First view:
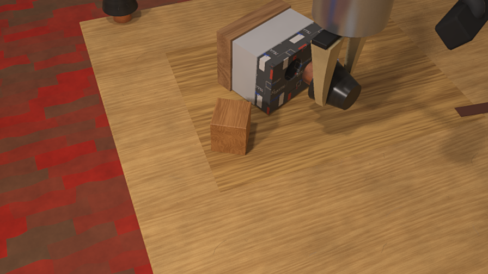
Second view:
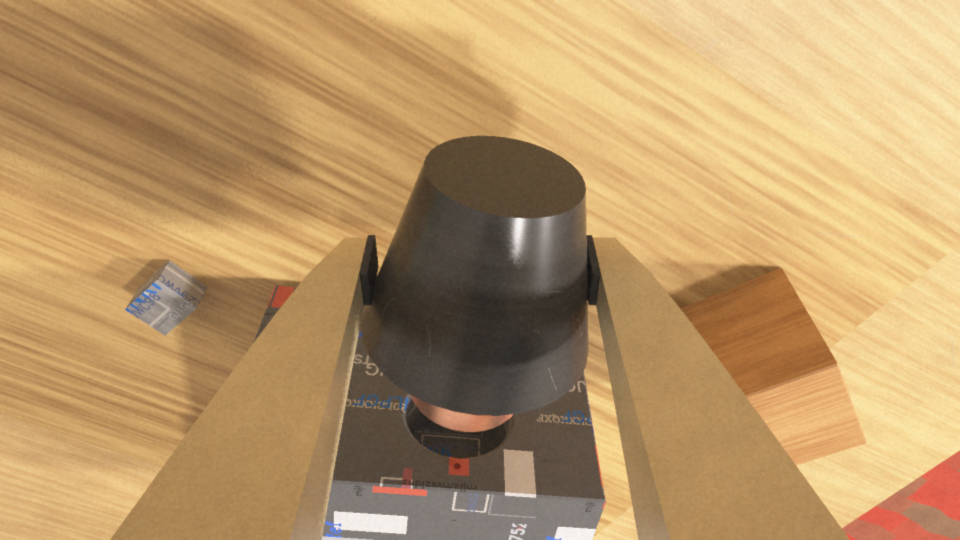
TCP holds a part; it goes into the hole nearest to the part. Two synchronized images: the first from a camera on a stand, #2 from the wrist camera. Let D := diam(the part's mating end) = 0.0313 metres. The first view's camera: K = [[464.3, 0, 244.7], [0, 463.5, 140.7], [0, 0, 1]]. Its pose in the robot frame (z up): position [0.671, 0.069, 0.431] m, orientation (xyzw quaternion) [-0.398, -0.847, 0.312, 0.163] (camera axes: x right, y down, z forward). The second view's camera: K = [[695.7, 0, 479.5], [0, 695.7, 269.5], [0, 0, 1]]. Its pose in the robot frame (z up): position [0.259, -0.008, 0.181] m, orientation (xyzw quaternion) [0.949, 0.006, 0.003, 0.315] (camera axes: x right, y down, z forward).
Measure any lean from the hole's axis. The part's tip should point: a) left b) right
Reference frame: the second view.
b

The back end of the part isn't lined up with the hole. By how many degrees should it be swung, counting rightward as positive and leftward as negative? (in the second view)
-1.6°

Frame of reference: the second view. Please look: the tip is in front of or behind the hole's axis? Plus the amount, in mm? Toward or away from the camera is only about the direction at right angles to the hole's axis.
14.3 mm in front
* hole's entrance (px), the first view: (293, 69)
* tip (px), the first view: (310, 70)
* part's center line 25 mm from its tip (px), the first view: (325, 80)
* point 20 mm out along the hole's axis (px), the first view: (304, 77)
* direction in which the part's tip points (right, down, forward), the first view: [-0.69, -0.56, 0.46]
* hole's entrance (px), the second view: (458, 412)
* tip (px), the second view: (464, 389)
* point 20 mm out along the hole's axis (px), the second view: (465, 367)
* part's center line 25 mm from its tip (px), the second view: (477, 320)
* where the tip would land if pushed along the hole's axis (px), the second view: (455, 449)
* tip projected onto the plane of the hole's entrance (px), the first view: (294, 61)

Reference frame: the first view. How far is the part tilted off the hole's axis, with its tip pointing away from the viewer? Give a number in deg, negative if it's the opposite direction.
1.1

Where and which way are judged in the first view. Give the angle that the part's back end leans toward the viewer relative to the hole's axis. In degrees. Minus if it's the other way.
1.1

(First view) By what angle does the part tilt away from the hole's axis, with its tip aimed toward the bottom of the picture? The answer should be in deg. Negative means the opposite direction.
-1.1
